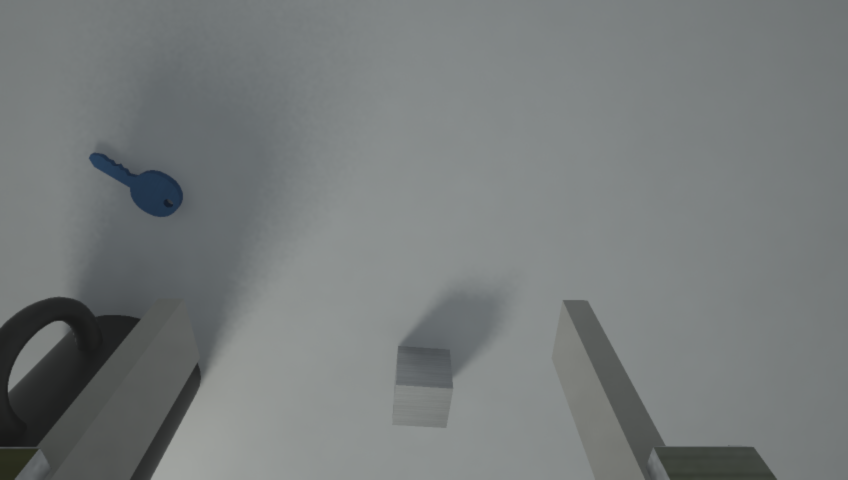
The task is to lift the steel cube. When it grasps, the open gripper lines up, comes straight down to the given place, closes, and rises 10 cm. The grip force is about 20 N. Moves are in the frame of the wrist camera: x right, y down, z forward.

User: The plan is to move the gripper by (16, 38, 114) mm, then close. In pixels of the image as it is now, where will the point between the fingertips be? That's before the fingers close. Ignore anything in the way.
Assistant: (431, 360)

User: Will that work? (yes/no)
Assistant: yes

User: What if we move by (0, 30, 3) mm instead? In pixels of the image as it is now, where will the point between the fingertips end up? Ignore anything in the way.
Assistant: (377, 434)

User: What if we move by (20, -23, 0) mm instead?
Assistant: (453, 239)

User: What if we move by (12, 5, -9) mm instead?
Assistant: (422, 354)

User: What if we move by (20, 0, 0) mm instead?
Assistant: (452, 325)
